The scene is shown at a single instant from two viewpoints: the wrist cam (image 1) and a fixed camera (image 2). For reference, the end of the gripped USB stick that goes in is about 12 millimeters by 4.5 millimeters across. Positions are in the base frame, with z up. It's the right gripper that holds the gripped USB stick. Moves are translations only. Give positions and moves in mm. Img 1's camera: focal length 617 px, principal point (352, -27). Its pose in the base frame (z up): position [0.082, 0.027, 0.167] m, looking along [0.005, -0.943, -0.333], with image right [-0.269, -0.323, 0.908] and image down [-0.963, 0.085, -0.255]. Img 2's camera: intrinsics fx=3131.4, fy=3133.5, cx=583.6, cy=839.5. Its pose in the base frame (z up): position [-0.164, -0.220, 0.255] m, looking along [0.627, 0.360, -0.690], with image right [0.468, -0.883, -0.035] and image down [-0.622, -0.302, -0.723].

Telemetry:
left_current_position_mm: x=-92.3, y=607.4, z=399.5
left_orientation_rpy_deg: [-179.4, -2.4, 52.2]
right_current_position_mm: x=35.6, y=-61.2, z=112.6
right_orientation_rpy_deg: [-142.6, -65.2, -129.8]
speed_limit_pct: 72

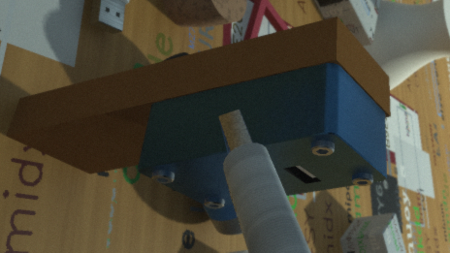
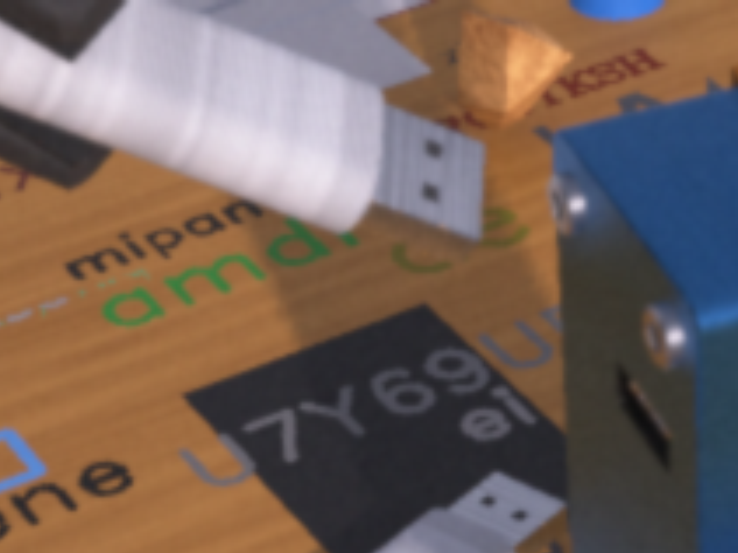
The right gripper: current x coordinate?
35.6

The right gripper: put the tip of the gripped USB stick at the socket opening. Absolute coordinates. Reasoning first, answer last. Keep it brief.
Now at x=35.6, y=-61.2, z=112.6
Move by x=-20.3, y=-28.7, z=-2.7
x: 35.6 - 20.3 = 15.3
y: -61.2 - 28.7 = -89.9
z: 112.6 - 2.7 = 109.9
Final answer: x=15.3, y=-89.9, z=109.9
